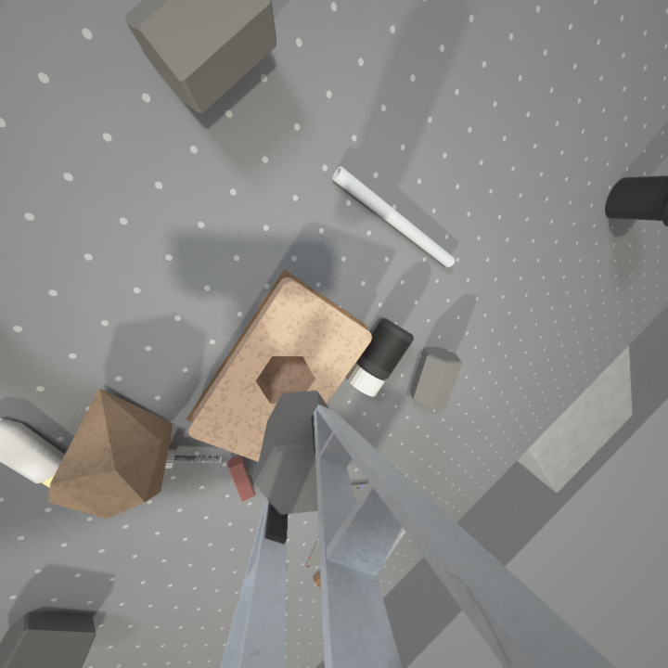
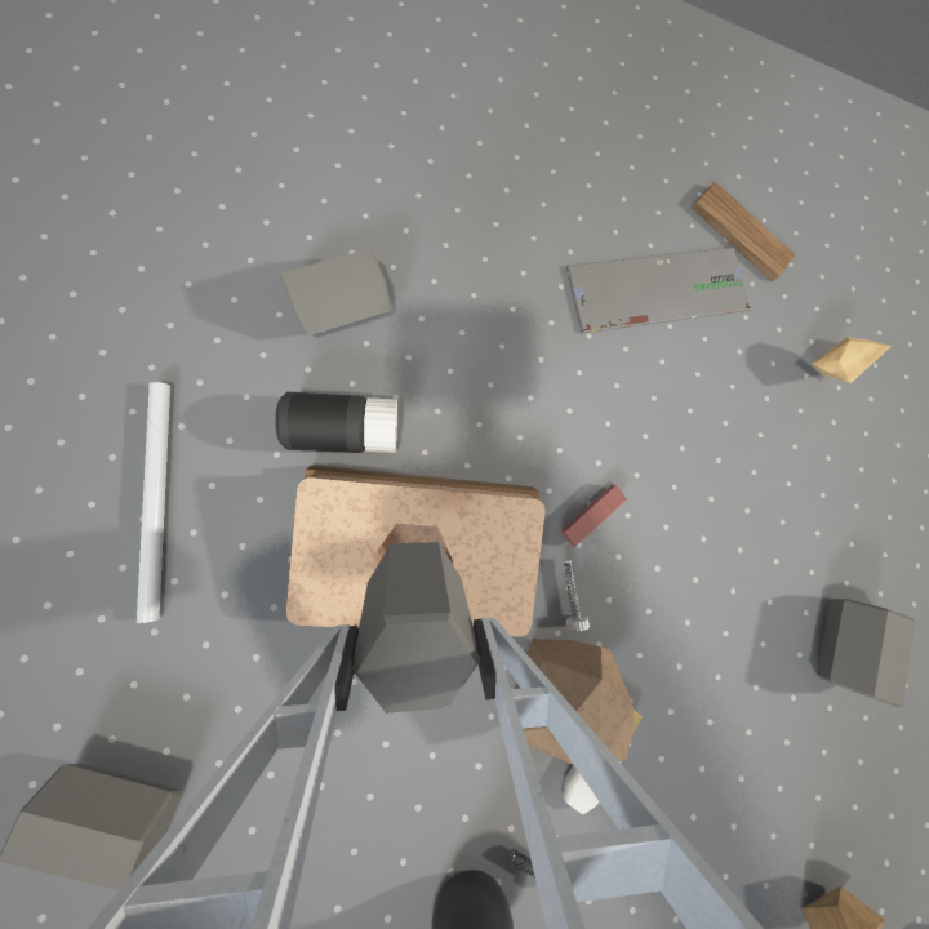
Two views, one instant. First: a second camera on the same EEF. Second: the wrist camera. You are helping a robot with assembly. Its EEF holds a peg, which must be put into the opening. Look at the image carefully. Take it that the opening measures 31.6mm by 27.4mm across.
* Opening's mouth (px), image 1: (286, 380)
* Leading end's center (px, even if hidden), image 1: (301, 416)
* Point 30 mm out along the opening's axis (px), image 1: (294, 410)
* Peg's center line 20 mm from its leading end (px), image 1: (301, 444)
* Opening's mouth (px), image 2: (413, 559)
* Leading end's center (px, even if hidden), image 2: (415, 578)
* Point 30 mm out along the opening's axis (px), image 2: (413, 586)
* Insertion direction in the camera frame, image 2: [-0.12, -0.06, 0.99]
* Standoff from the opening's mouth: 32 mm
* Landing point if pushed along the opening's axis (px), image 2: (415, 550)
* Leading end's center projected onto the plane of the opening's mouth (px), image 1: (291, 383)
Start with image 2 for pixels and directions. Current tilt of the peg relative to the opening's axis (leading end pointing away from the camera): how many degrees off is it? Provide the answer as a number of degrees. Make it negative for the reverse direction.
-10
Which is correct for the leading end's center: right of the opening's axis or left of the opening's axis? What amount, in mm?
1 mm right
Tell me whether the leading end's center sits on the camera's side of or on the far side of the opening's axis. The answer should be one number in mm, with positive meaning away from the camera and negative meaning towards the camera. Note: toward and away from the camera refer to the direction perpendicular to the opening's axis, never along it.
-3
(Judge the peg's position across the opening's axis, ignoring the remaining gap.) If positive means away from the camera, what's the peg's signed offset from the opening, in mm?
-3 mm
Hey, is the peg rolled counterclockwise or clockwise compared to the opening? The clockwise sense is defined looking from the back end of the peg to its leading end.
Counterclockwise
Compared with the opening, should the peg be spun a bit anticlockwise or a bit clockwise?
clockwise
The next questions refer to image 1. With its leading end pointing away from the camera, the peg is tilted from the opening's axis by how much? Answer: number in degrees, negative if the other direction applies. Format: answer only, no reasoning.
6
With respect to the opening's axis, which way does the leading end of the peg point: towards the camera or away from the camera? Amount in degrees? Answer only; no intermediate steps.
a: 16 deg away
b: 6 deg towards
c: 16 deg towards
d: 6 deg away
d
